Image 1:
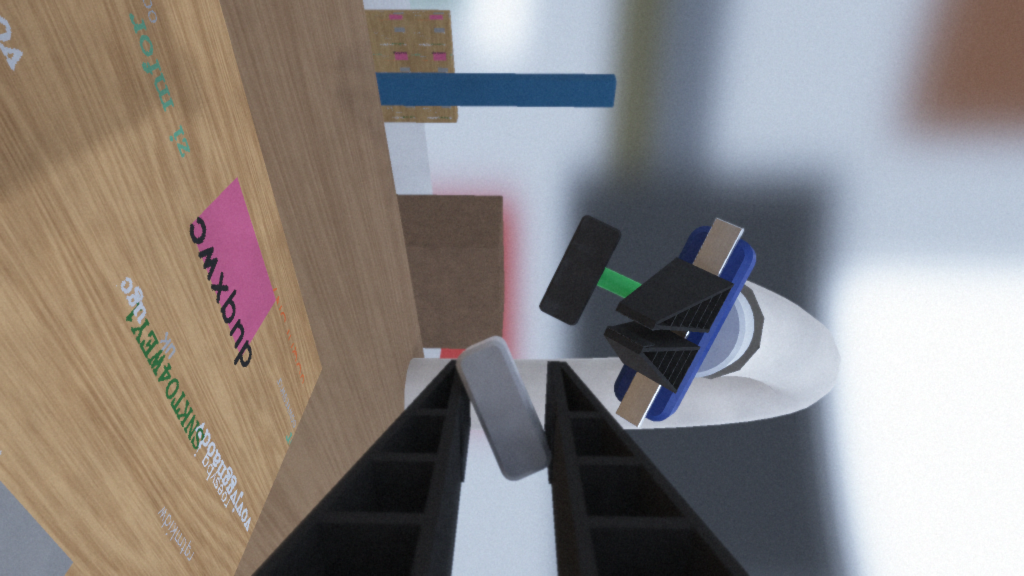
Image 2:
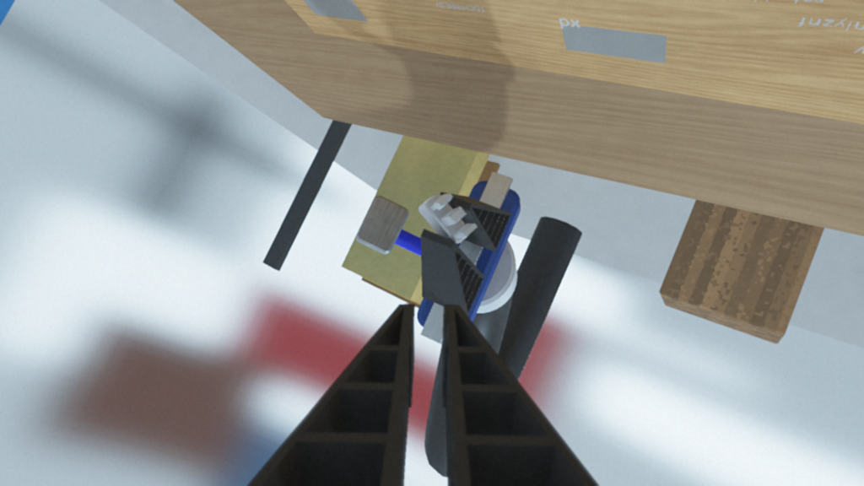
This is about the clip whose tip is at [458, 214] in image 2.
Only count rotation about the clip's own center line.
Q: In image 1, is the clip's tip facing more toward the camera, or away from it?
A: Away
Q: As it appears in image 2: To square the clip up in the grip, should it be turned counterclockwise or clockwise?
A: Counterclockwise
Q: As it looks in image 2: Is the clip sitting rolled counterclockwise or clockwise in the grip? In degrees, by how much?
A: Clockwise, 25 deg
